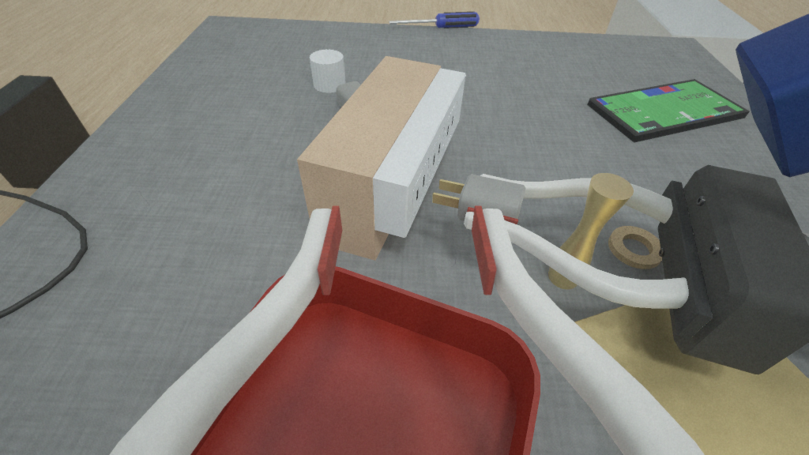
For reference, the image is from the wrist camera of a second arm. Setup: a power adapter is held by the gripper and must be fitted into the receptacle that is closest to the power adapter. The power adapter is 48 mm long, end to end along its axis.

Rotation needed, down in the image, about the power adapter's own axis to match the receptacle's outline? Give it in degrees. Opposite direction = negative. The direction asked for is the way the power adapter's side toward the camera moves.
1

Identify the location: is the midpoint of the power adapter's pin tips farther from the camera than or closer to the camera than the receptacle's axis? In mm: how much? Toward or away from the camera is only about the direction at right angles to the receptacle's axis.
Can't tell exactly from this view: probably between 9.0 mm closer and 4.0 mm farther. I'd look again from closer, or from another side.

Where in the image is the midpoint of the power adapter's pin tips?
(436, 190)

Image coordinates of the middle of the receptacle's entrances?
(420, 187)

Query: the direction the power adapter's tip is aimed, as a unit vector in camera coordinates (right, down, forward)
[-0.94, -0.24, 0.25]

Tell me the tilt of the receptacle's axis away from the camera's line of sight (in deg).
79 deg

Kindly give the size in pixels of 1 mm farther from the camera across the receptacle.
0.3

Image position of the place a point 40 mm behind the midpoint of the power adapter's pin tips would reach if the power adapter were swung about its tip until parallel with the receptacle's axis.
(506, 207)

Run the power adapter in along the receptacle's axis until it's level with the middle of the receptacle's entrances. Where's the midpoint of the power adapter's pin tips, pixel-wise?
(419, 186)
